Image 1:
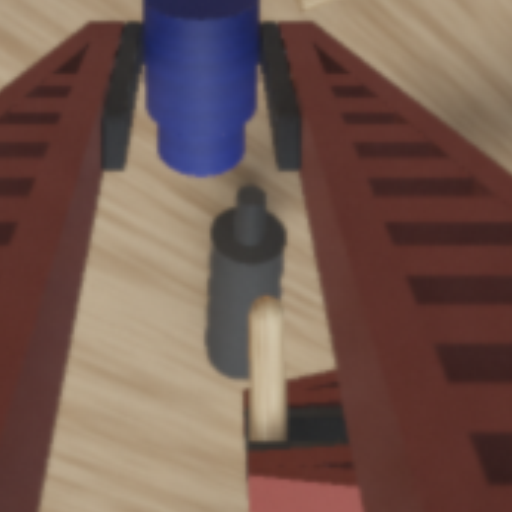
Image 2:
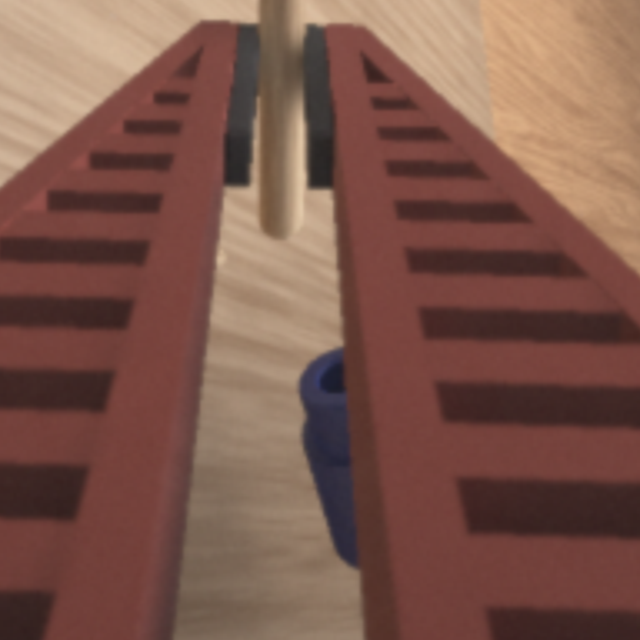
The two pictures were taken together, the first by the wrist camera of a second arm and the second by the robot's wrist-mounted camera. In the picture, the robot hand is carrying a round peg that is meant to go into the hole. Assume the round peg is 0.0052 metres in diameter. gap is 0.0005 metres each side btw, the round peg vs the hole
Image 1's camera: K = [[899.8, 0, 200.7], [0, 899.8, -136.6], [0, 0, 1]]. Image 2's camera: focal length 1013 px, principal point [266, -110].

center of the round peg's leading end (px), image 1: [266, 299]
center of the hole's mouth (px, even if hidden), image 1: [201, 150]
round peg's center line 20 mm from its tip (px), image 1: [267, 430]
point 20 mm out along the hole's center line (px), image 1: [201, 267]
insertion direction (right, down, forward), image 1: [0.00, -0.95, -0.32]
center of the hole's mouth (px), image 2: [340, 374]
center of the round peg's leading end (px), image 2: [280, 236]
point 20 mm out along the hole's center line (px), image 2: [301, 241]
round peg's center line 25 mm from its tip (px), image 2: [281, 36]
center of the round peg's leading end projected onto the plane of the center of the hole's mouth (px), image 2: [337, 428]
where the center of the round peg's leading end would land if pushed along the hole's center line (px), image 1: [271, 145]
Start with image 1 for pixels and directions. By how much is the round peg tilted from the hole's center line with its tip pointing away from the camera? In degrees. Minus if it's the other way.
+16
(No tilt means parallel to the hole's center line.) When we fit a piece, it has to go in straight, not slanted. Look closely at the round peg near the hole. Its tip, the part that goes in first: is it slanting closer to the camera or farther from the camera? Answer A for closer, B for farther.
B
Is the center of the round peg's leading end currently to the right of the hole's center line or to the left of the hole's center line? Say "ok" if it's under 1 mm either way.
right
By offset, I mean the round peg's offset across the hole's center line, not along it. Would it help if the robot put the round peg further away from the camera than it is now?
No
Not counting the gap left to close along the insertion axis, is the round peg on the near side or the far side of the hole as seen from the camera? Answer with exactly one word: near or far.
far
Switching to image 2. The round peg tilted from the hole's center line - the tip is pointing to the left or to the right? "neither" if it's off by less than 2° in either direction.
left
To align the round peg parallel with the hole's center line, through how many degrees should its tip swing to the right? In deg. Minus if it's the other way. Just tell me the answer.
+15
